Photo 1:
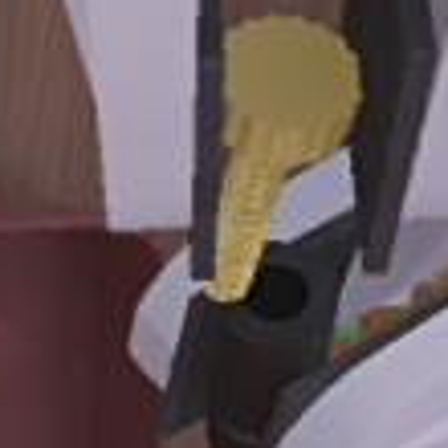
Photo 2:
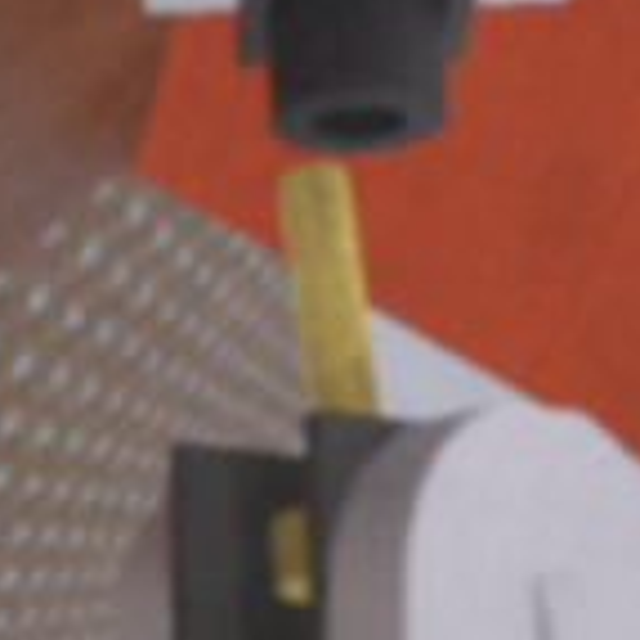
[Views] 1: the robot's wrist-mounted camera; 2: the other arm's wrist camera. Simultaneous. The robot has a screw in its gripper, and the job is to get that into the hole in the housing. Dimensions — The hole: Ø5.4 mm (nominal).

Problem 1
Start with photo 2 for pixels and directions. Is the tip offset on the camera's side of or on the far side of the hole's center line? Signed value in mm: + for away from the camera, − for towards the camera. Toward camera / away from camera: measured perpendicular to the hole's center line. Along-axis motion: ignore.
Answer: 3
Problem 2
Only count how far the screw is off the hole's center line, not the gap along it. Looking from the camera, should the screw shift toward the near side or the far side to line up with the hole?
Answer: Near side
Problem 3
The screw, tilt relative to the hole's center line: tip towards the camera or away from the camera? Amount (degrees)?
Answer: Away, 6°
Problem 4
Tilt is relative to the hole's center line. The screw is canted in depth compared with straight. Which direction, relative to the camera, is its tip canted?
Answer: Away from the camera
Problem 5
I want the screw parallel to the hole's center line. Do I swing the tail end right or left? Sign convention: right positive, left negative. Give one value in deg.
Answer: -6
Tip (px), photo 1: (223, 281)
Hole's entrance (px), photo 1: (275, 292)
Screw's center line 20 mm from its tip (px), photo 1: (278, 103)
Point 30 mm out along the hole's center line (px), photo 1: (308, 7)
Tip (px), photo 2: (311, 177)
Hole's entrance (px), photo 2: (358, 124)
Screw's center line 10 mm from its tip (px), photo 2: (336, 344)
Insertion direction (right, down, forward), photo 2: [-0.02, -0.97, 0.25]
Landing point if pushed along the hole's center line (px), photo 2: (309, 146)
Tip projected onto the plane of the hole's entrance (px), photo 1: (222, 294)
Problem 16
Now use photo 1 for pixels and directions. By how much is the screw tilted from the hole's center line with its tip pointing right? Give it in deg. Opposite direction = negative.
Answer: -8
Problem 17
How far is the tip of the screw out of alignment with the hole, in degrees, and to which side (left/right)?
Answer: 8 degrees, left
